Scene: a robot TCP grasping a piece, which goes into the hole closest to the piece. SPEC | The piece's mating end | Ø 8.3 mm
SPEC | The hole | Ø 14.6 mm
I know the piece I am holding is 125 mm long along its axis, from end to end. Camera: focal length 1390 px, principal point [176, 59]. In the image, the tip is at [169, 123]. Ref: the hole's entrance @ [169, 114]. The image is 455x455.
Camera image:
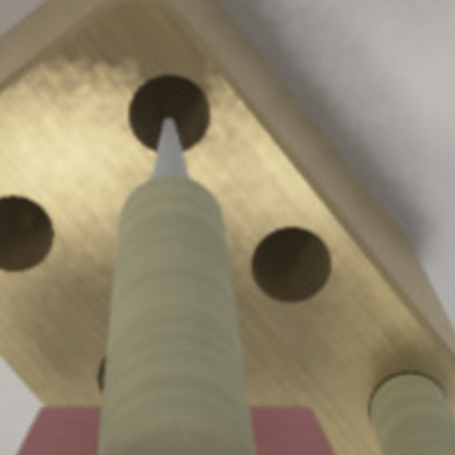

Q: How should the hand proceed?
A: It's lined up and straight, so guide it straight in.
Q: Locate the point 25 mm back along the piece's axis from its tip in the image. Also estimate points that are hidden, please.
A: [170, 163]
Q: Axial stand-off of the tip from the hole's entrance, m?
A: Unclear when looking along the axis: about 0.0000 to 0.0240 m. A side view would help.
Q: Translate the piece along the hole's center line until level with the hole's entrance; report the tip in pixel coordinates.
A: [169, 120]
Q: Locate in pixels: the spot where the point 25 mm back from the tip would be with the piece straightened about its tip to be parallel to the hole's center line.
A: [168, 163]
